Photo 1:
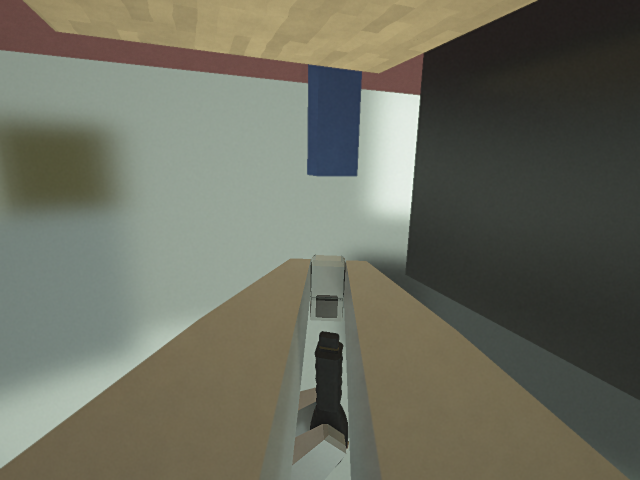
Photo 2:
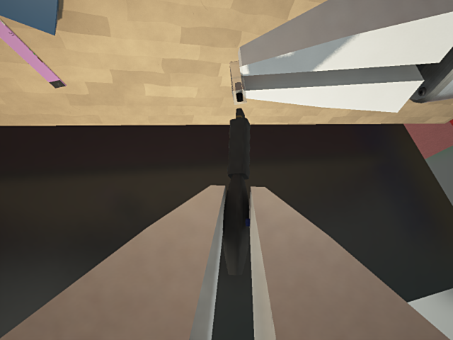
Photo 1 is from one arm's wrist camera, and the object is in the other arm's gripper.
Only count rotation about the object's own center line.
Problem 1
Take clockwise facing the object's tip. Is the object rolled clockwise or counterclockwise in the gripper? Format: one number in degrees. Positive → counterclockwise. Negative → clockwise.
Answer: -18
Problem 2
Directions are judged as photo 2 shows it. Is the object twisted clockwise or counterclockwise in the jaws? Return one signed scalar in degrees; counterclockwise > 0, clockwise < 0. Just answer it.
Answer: +18
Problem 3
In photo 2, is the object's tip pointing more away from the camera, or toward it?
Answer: Away
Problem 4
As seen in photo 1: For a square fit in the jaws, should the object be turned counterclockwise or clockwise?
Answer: Counterclockwise
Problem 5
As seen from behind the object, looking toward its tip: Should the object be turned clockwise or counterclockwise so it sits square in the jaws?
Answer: Clockwise
